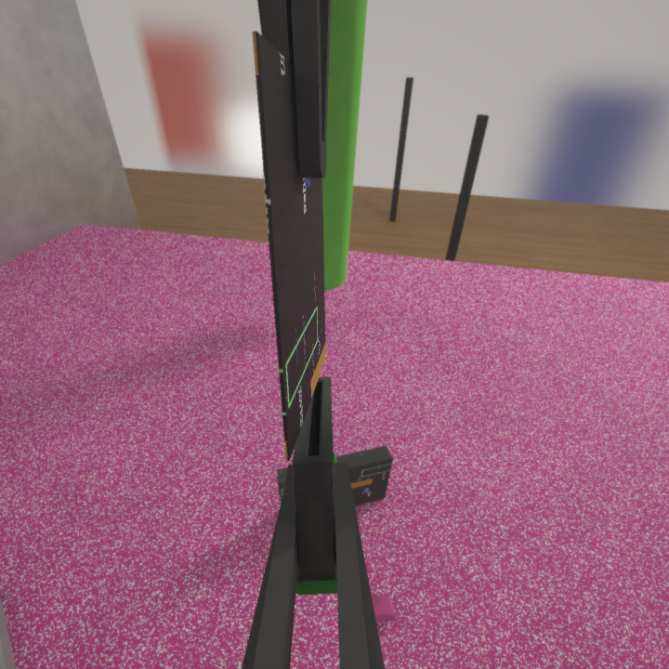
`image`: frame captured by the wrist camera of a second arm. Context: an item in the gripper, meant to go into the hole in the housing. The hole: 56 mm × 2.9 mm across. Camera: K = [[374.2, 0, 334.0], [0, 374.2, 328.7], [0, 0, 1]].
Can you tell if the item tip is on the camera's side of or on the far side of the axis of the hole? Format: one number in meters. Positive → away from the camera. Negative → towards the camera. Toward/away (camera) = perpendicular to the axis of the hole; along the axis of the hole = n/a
-0.0076
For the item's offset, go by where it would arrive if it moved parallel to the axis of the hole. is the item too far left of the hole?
yes
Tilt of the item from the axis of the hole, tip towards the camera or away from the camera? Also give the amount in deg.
12° away
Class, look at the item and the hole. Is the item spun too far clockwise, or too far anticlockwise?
clockwise
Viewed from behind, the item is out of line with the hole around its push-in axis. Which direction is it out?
Clockwise
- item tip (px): (310, 398)
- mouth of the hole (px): (316, 409)
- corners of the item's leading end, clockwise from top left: (322, 359), (325, 359), (290, 457), (287, 457)
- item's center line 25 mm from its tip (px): (307, 325)
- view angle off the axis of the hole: 66°
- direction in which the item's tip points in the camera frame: [0.01, 0.91, 0.41]
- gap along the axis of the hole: 0.0071 m
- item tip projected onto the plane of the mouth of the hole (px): (310, 419)
